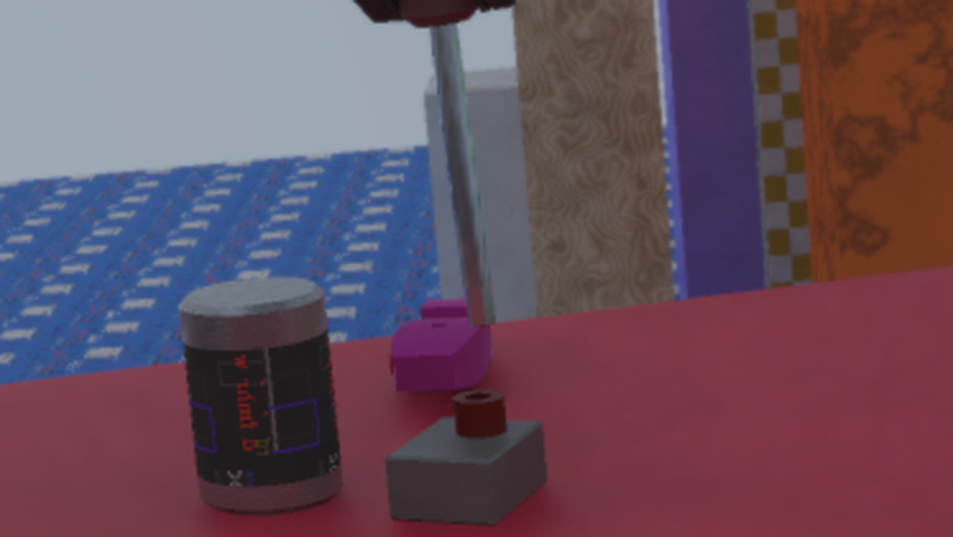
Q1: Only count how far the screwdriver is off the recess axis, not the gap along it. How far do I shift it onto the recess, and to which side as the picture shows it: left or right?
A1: 3 mm to the left
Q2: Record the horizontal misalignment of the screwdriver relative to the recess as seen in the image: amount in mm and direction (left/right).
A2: 3 mm right
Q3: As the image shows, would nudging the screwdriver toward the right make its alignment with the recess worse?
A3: Yes
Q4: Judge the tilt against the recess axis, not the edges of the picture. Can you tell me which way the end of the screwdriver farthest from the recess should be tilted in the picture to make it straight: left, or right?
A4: Right
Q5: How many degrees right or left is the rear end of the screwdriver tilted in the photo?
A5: 3° left.
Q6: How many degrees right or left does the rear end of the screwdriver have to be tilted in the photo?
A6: 3° right.
